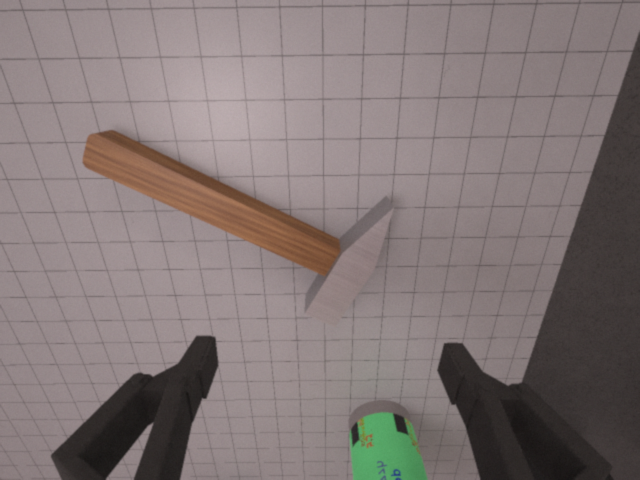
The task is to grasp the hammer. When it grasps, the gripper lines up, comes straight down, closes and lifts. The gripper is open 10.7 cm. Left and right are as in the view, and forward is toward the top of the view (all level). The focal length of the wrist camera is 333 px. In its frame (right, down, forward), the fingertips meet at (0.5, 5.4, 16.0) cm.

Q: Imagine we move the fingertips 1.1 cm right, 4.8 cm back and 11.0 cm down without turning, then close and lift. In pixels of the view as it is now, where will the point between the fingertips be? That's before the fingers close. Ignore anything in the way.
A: (338, 301)

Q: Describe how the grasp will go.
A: It swings in the fingers, since they grip too far from its center of mass.
